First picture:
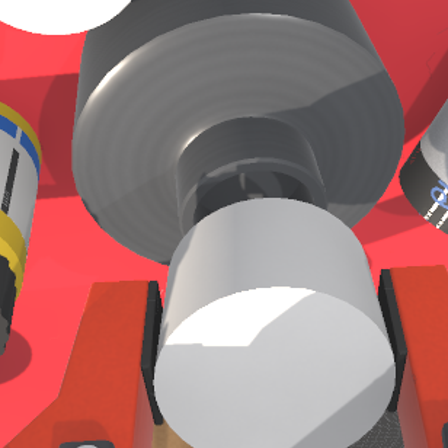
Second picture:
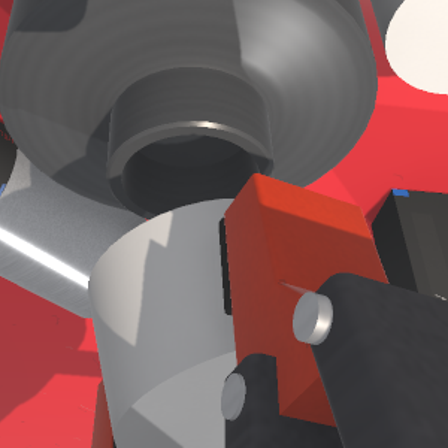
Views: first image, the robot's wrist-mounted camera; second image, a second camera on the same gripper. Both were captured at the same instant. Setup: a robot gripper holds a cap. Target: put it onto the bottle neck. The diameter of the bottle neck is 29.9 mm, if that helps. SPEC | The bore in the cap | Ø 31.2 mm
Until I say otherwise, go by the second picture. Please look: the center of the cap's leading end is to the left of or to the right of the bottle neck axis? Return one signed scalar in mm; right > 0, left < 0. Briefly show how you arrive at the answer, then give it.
Leading end at [198, 267], bottle neck at [190, 180]
Gap along the axis ≈ 17.3 mm
Pushed straight on, it lands at [195, 181]
Its miss has a component of 4.7 px right
Scale that way ≈ 5.64 px/mm
Offset = 4.7 / 5.64 = 0.8 mm
Answer: +0.8
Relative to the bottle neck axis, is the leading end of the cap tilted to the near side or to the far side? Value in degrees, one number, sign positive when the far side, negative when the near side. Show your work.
Leading end at [198, 267]
10 mm back along its center line: [214, 322]
If it were straight, that would be at [199, 325]
The difference has a component of 0.1 px to the near side
At about 3.13 px/mm, that's 0.1 / 3.13 = 0.0 mm
Its tail end leans asin(0.0 / 10) = 0° that way
Answer: 0
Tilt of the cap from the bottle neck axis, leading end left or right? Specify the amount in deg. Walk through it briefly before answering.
Leading end at [198, 267]
10 mm back along its center line: [214, 322]
If it were straight, that would be at [199, 325]
The difference has a component of 15.1 px right
At about 6.55 px/mm, that's 15.1 / 6.55 = 2.3 mm
Its tail end leans asin(2.3 / 10) = 13° that way, so its leading end points left
Answer: left, 13 degrees
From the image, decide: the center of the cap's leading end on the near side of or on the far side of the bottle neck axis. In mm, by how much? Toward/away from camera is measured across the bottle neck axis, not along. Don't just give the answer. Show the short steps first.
The second picture: leading end at [198, 267], bottle neck at [190, 180]
The first picture: leading end at [268, 282], bottle neck at [254, 217]
Let g be the gap along the axis, d the offset away from the second picture's camera, and s the offset to the right in the second picture
s ≈ 0.8 mm
In the second picture it looks 14.0 mm out along the axis: 0.79 g + 0.61 d = 14.0
In the first picture it looks 0.2 mm across the axis (right is positive): 0.94 d - 0.35 s = 0.2
Solving: g = 17.3 mm, d = 0.5 mm
Answer: far side, 0.5 mm
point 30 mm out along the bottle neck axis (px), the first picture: [280, 347]
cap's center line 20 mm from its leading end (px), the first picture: [274, 367]
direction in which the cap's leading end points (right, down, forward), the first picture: [-0.04, -0.42, 0.91]
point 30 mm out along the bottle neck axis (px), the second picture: [194, 340]
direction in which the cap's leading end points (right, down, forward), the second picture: [-0.27, -0.69, 0.67]
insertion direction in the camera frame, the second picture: [-0.04, -0.72, 0.70]
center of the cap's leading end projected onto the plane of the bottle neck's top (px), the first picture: [255, 213]
